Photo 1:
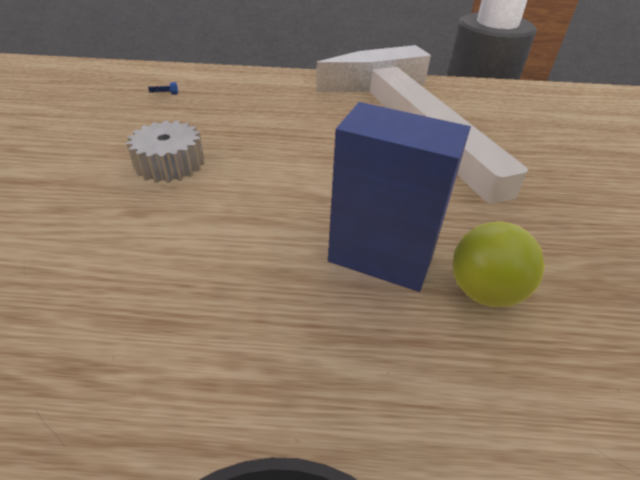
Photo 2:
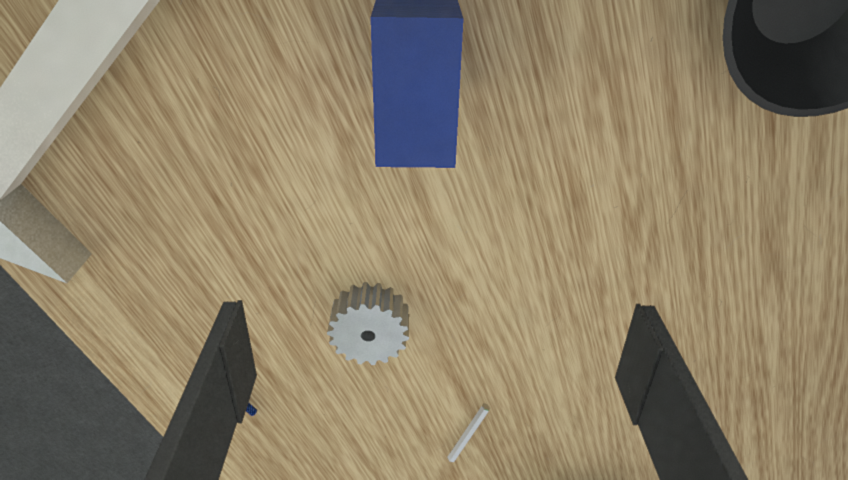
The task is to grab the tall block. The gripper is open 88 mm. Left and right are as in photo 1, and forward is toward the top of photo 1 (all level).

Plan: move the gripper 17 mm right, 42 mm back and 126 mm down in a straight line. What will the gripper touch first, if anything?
The tall block
